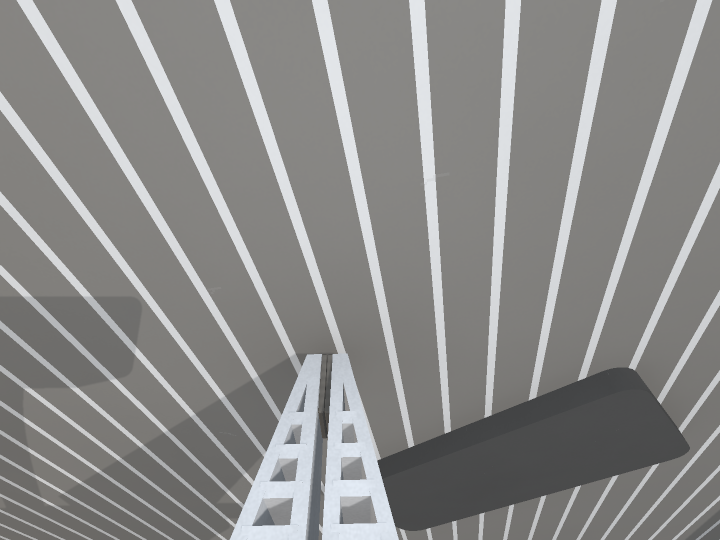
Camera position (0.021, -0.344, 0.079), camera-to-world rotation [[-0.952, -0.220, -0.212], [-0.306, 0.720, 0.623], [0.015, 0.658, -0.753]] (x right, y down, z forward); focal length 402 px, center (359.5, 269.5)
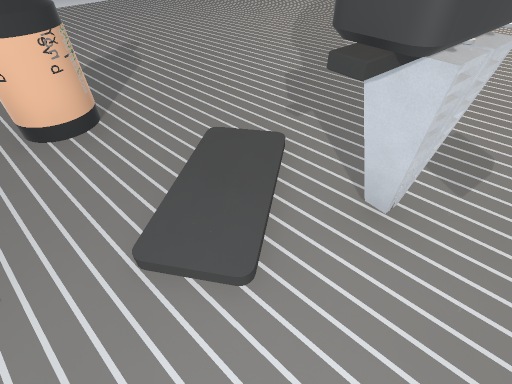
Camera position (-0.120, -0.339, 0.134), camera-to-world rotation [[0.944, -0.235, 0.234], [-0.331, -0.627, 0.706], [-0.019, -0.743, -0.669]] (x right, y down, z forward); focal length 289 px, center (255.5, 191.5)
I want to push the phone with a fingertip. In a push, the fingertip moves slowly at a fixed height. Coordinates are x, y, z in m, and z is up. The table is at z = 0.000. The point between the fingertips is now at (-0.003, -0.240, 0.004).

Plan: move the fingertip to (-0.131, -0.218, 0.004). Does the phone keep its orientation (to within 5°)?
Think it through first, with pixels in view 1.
The push goes from (328, 368) to (613, 450).
In view 1, it goes mostly right.
The center of mass is at (493, 468).
The push's line passes above the center of mass.
Pushing right, above the center of mass, turns it clockwise.
Answer: No
